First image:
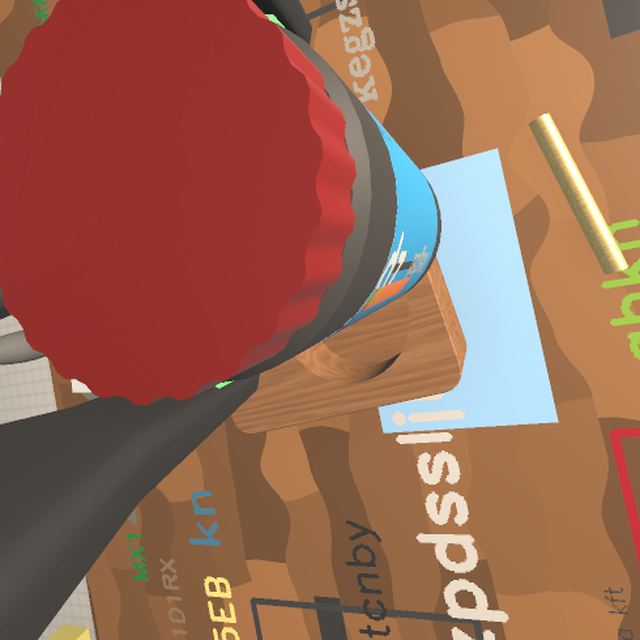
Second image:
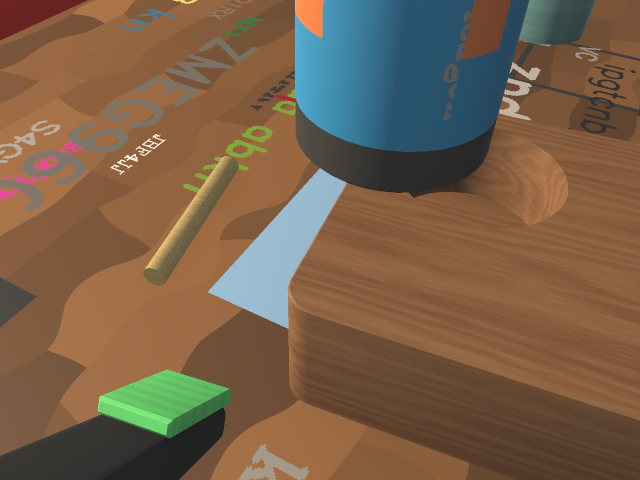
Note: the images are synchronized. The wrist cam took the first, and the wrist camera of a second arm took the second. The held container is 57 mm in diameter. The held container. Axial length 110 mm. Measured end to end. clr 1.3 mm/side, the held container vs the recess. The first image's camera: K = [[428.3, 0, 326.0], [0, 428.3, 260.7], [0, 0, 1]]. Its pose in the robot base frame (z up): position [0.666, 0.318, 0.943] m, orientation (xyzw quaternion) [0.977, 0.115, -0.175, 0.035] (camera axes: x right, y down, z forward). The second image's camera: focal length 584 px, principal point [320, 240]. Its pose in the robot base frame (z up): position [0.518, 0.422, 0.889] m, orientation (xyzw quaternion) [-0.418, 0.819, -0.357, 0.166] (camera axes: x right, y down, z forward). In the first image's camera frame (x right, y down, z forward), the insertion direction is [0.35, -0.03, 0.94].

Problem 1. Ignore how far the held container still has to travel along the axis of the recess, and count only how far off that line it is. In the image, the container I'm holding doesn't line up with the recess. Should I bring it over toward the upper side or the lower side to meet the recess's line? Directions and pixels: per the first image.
lower

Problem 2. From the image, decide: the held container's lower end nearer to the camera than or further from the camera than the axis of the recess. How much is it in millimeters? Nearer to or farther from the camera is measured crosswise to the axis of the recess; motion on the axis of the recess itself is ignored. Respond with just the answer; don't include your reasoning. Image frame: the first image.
23.4 mm nearer

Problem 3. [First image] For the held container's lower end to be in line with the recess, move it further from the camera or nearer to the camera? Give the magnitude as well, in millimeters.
23.4 mm further

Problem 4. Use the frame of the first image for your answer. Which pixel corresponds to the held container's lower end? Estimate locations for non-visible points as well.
[361, 227]

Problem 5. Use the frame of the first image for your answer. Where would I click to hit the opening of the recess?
[341, 315]

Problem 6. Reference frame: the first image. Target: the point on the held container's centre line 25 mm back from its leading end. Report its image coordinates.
[339, 224]

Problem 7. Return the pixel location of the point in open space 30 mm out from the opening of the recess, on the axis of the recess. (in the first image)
[315, 326]

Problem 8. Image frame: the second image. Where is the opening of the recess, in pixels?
[480, 171]

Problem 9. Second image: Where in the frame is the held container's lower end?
[390, 136]

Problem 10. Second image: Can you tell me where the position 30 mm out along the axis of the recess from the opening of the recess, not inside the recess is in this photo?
[501, 94]

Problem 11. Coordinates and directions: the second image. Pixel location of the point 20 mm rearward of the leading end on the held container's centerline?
[398, 75]

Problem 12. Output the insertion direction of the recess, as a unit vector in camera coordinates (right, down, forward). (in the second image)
[-0.03, 0.72, 0.69]

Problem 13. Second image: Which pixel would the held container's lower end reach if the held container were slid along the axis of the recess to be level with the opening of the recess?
[382, 200]

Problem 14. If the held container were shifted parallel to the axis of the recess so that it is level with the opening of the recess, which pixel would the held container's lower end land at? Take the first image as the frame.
[377, 230]

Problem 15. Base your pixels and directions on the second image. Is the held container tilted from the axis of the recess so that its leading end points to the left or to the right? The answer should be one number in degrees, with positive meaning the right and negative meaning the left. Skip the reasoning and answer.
0

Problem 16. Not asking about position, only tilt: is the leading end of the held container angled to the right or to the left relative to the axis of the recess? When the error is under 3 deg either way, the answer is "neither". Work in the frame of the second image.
neither
